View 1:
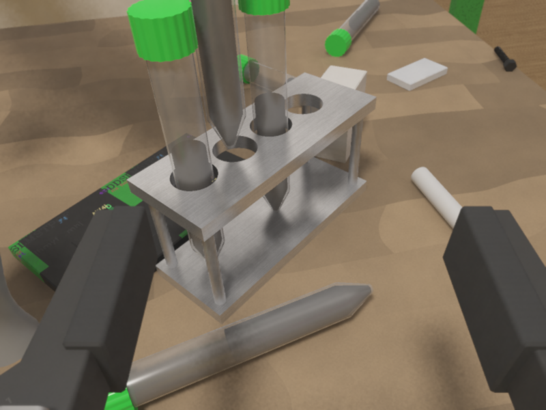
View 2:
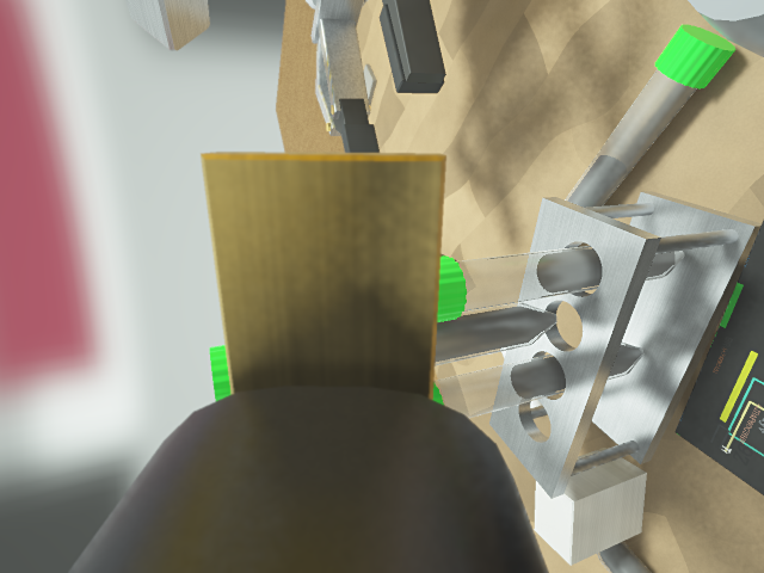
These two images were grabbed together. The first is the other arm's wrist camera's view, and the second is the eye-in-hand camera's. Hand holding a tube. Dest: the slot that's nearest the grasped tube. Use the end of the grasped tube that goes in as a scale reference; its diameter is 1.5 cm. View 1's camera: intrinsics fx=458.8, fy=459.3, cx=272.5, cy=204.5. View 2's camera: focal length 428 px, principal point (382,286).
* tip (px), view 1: (230,145)
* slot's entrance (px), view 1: (234,148)
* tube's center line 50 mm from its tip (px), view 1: (213,17)
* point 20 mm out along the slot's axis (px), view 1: (229,104)
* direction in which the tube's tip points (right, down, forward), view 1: [0.05, 0.74, 0.67]
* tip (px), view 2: (553,318)
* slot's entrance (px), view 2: (561,325)
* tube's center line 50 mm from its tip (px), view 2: (428,342)
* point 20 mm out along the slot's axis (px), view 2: (516,335)
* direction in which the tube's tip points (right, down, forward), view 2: [0.92, -0.12, 0.36]
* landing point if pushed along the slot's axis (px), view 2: (561,316)
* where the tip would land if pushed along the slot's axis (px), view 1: (231,153)
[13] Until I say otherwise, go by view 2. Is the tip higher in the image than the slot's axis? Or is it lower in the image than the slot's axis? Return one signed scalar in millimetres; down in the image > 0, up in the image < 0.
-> -3
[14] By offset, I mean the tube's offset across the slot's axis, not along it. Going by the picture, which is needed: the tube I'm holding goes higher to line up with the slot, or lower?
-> lower
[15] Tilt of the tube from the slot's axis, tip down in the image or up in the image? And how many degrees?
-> 0°
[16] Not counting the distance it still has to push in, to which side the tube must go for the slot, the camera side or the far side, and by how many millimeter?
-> To the far side, 1 mm.
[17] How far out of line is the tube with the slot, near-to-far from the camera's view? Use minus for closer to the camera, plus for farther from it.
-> -1 mm
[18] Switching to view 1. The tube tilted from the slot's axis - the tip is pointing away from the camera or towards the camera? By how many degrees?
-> 0°
